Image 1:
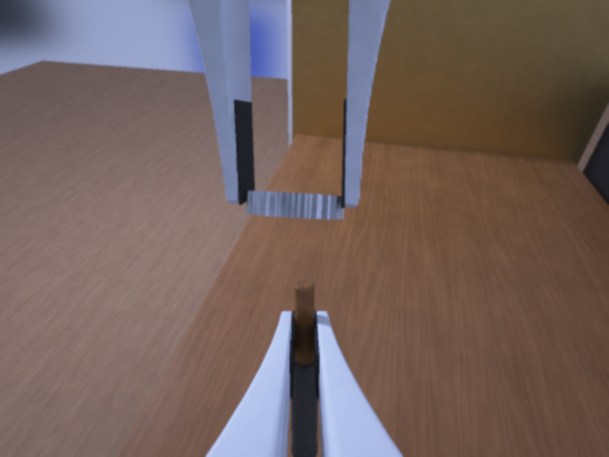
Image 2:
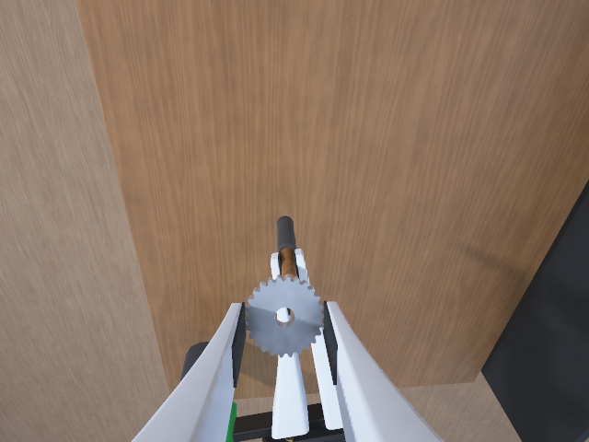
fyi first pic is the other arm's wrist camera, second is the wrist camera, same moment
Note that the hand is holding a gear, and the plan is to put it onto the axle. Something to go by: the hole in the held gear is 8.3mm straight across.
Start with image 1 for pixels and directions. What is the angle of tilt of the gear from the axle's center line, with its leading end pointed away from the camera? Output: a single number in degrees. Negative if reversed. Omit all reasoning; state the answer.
-18

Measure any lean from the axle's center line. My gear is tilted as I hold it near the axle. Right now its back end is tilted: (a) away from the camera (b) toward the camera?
a

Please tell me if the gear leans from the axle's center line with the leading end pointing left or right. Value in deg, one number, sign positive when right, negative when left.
-4

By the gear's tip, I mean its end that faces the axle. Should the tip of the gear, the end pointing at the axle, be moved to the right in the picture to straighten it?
Yes

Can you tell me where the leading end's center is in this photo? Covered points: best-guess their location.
(294, 215)

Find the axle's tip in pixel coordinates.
(304, 283)

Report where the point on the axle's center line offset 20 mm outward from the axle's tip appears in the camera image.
(304, 233)

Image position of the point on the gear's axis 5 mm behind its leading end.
(295, 201)

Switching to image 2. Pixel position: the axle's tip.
(289, 281)

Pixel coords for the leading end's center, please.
(284, 312)

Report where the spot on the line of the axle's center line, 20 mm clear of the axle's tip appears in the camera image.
(291, 302)

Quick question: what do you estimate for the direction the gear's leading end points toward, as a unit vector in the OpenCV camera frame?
[-0.05, -0.02, 1.00]

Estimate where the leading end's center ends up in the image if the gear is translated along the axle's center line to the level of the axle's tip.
(283, 282)

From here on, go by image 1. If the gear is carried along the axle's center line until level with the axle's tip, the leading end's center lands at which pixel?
(295, 283)

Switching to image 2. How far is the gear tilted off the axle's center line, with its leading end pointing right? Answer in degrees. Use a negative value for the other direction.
-1
